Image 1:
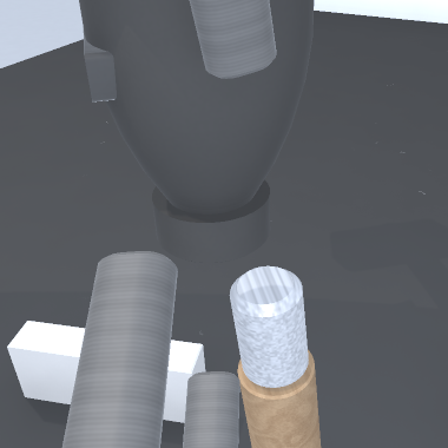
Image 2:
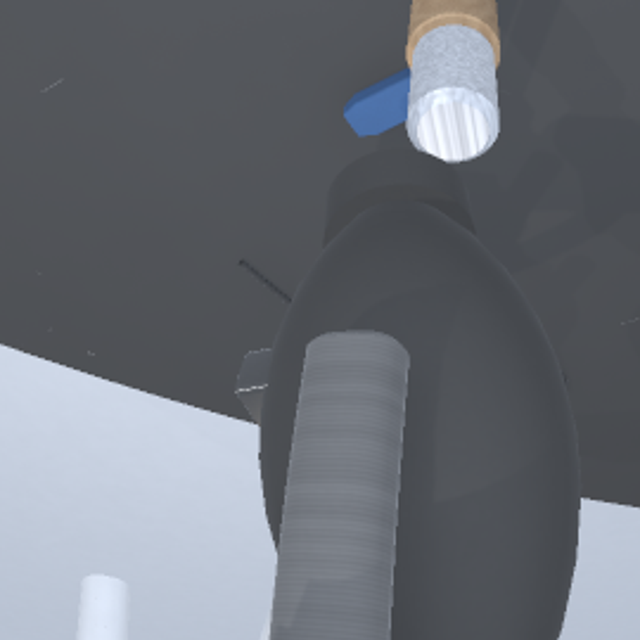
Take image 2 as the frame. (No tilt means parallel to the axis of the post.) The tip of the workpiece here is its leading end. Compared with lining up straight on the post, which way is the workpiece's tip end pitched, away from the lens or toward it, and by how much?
Away from the lens, 3°
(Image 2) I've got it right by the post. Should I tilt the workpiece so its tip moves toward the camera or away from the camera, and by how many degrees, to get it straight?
Tip toward the camera, 3°
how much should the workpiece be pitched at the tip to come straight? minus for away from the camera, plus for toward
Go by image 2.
+3°
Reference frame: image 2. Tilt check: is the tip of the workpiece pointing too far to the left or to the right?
left
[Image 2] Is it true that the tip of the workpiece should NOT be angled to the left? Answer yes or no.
yes
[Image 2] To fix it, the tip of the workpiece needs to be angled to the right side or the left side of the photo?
It needs to be angled to the right side.
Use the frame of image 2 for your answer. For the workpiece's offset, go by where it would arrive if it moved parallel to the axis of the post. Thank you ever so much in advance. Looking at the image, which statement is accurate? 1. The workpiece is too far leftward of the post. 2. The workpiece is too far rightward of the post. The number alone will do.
1
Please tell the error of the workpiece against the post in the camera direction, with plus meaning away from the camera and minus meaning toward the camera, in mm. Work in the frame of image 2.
+2.1 mm
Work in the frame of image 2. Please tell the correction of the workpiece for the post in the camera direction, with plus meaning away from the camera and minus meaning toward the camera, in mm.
-2.1 mm
